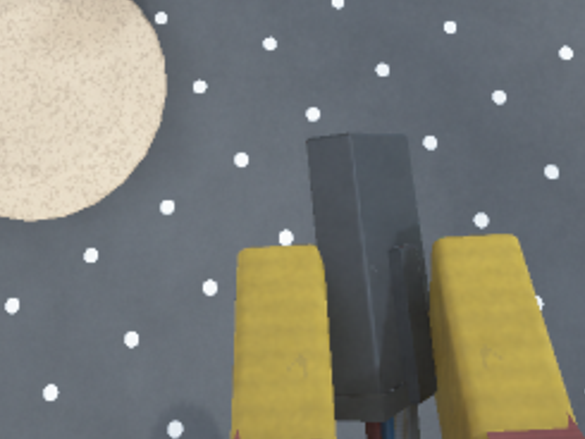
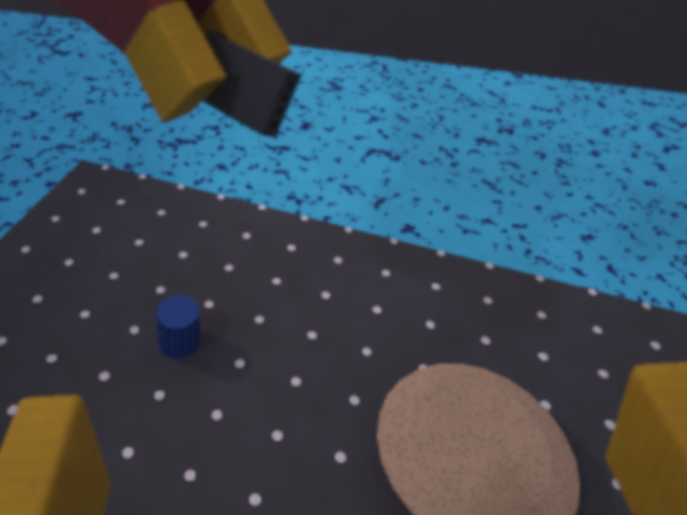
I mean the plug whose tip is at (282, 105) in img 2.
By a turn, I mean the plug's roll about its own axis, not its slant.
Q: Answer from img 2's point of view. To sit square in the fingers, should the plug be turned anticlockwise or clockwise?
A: Anticlockwise

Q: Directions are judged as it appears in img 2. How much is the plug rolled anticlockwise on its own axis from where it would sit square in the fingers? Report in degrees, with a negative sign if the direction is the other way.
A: -29

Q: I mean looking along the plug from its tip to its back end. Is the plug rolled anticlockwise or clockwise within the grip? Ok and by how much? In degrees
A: 29° clockwise

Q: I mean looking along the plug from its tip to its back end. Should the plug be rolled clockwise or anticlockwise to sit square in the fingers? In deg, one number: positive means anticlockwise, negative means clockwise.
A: 29
